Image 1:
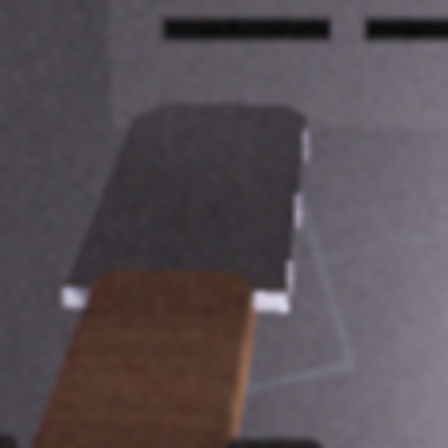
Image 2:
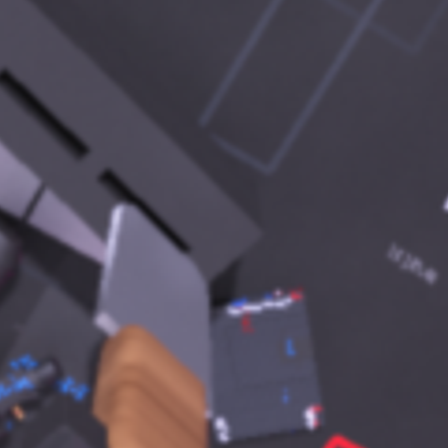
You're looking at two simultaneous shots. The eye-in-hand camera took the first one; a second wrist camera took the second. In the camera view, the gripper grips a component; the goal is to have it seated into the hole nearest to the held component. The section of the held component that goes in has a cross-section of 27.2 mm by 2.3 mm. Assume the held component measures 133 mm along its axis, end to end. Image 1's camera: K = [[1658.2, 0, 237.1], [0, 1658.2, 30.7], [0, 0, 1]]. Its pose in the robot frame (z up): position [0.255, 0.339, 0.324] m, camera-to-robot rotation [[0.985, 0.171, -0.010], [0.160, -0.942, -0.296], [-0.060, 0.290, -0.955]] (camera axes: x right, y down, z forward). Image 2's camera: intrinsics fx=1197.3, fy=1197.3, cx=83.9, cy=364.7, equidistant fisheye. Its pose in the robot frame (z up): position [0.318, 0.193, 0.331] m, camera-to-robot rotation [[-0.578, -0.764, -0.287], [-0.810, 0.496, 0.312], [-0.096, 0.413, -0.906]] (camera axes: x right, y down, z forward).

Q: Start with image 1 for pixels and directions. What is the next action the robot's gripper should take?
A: Move the component 1 mm right and 6 mm to the near side. Then slide it straight in.
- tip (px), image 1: (225, 107)
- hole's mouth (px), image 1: (245, 29)
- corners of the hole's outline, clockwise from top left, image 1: (161, 16), (330, 16), (330, 41), (162, 41)
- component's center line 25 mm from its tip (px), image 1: (210, 164)
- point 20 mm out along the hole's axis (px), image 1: (239, 64)
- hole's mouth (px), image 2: (144, 214)
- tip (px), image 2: (162, 237)
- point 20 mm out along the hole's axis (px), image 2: (140, 240)
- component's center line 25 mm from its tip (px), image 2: (160, 276)
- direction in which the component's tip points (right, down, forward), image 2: [0.08, -0.43, 0.90]
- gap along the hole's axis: 25 mm
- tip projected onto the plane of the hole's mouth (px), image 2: (165, 205)
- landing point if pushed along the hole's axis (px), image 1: (235, 59)
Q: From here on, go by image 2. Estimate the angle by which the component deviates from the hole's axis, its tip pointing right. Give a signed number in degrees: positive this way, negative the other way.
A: -1.0
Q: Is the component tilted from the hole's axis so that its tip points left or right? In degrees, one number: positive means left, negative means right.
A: 1.0
